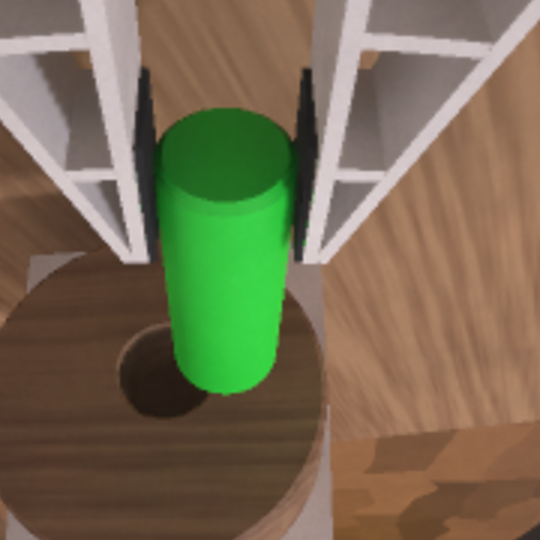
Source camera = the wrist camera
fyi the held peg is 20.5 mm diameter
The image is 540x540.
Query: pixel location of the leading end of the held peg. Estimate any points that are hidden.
[225, 350]

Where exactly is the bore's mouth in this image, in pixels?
[166, 370]

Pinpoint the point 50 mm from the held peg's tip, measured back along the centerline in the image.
[225, 199]

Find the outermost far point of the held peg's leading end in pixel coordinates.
[213, 314]

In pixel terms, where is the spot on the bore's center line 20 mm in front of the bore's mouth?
[151, 331]

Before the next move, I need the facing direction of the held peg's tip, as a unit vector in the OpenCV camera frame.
[0.01, 0.34, 0.94]

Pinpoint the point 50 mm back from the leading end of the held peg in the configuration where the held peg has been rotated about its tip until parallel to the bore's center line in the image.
[198, 217]

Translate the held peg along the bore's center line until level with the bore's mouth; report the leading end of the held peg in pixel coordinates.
[228, 368]

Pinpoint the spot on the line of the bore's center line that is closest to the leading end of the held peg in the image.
[159, 352]

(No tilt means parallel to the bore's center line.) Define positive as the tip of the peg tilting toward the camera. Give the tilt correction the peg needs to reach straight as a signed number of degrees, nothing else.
-2

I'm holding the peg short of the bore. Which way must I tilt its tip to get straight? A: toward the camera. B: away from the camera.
B

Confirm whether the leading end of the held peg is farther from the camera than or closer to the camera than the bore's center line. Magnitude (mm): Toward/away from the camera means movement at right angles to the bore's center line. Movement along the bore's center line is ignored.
closer, 3.8 mm

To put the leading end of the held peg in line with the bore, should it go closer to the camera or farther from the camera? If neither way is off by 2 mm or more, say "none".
farther

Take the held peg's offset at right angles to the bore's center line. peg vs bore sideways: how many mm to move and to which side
12.9 mm, left

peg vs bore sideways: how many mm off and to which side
12.9 mm, right

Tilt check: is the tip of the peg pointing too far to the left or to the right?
left

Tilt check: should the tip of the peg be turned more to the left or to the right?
right
